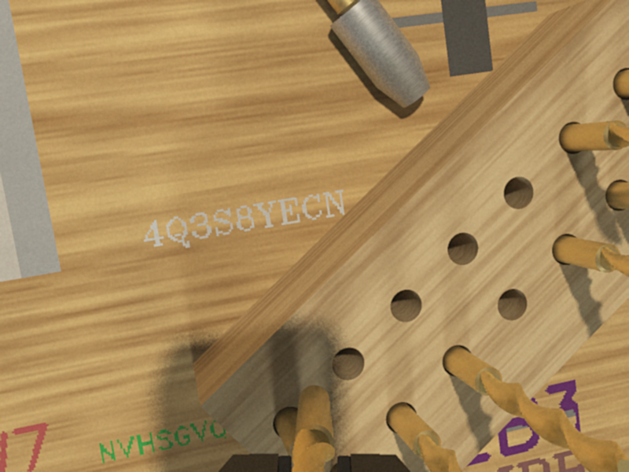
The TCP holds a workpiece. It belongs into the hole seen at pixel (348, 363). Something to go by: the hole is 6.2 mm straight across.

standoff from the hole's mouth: 0.99 cm
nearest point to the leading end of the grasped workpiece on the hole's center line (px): (362, 379)
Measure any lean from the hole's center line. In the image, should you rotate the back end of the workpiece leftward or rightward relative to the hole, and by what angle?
Rightward, 11.9°
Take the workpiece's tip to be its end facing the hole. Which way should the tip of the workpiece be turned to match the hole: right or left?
Left
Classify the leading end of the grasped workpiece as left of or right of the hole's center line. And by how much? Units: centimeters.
left, 0.86 cm
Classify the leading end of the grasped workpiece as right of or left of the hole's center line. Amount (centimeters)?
left, 0.86 cm
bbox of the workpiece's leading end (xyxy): [302, 387, 326, 411]
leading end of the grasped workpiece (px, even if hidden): (314, 399)
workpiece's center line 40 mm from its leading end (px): (314, 463)
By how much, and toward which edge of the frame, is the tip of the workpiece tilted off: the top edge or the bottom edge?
8.0° toward the bottom edge
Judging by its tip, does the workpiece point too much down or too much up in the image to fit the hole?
down
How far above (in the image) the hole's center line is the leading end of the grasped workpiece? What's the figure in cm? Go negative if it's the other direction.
-0.31
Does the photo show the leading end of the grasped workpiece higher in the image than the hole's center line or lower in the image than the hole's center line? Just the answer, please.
lower
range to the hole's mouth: 13.8 cm
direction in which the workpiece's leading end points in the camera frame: [0.00, 0.04, 1.00]
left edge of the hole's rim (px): (332, 364)
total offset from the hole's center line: 0.91 cm
